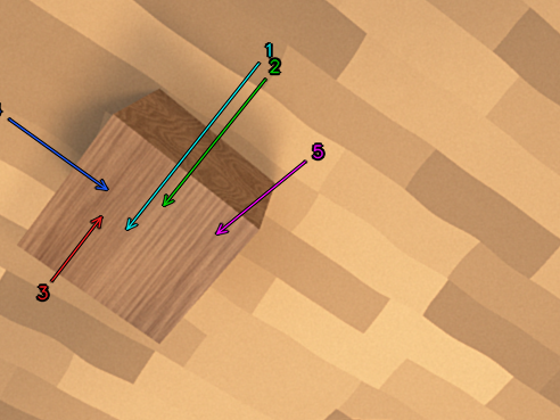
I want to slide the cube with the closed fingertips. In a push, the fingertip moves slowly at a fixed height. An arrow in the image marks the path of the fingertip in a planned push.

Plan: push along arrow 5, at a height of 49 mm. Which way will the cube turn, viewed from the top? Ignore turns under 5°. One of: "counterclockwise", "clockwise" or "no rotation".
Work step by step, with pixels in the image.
The push goes from (305, 161) to (217, 233).
In the image, it goes mostly left.
The center of mass is at (159, 211). Projected to the push's height, it's at (144, 229).
The push's line passes below the center of mass.
Pushing left, below the center of mass, turns it clockwise.
Answer: clockwise
